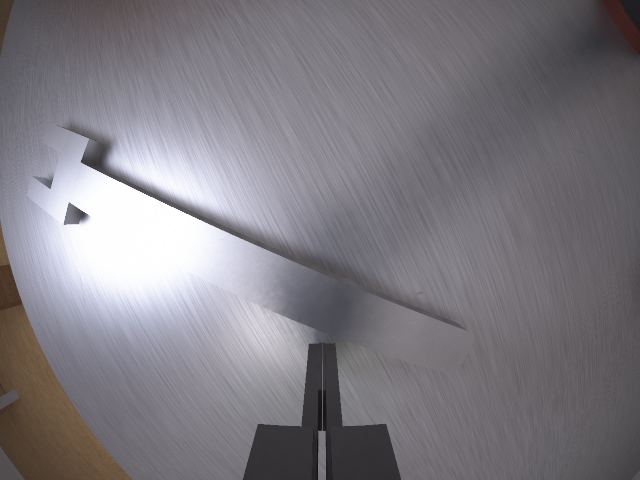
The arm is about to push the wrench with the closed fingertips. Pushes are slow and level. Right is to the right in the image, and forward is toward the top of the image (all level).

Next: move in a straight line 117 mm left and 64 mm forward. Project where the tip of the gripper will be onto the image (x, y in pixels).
[93, 218]

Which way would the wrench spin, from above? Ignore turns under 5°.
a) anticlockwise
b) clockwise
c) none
c
